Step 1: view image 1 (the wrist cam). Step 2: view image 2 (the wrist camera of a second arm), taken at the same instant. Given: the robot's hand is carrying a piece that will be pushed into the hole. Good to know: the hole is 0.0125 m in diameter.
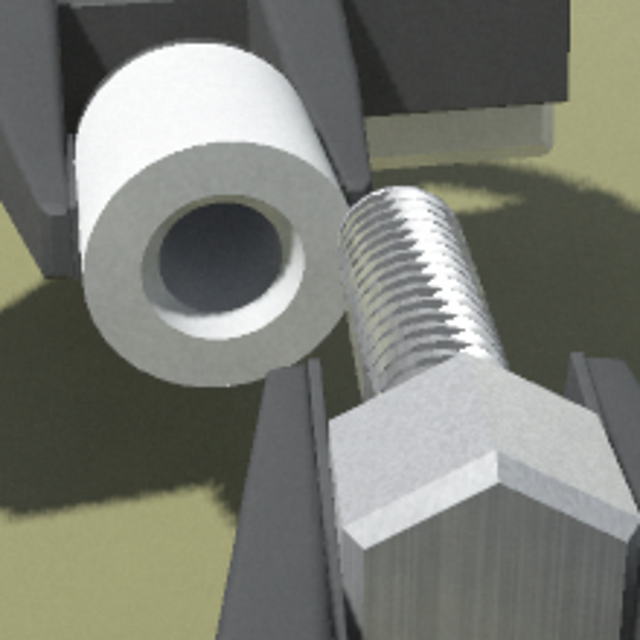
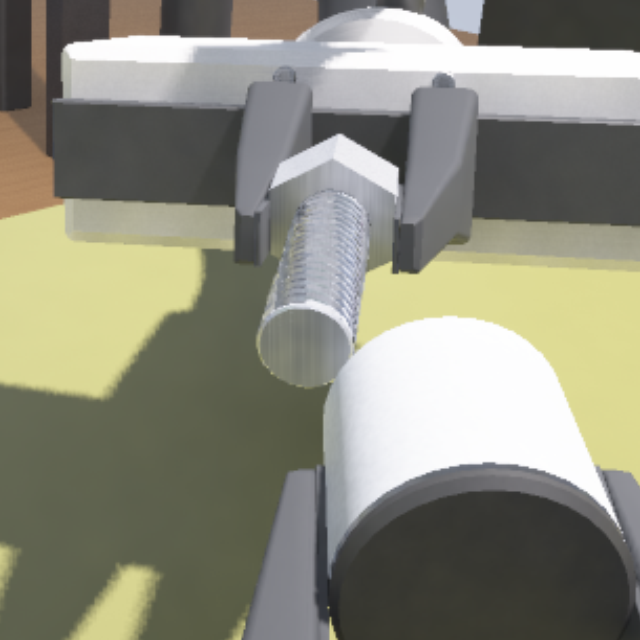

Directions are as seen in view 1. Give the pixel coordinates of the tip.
(398,239)
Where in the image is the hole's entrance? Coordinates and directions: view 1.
(223,267)
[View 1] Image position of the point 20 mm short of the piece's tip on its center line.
(430,362)
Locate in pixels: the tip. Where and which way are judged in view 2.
(304,348)
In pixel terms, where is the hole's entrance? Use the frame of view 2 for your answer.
(443,422)
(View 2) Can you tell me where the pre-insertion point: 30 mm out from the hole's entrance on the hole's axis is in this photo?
(416,296)
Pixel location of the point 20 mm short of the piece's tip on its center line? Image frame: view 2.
(322,270)
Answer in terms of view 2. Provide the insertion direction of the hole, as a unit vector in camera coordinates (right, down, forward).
[0.00, 0.38, -0.93]
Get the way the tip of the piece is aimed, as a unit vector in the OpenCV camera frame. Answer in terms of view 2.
[-0.12, 0.39, -0.91]
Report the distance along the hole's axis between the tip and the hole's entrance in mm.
7 mm
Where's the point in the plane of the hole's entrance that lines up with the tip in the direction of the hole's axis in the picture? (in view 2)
(304,380)
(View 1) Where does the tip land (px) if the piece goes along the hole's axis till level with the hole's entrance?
(381,204)
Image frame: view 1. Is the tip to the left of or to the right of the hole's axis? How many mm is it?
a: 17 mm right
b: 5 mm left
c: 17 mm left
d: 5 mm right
a
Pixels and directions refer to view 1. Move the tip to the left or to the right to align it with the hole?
Left
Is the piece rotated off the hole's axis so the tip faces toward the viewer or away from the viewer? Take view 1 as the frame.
Away
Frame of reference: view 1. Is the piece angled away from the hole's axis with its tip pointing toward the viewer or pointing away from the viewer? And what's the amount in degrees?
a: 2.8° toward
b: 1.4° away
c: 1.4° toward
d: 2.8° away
d
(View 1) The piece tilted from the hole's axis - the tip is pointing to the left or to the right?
Right
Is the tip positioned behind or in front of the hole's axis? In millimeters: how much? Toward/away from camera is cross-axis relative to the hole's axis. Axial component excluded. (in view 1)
In front, 1 mm
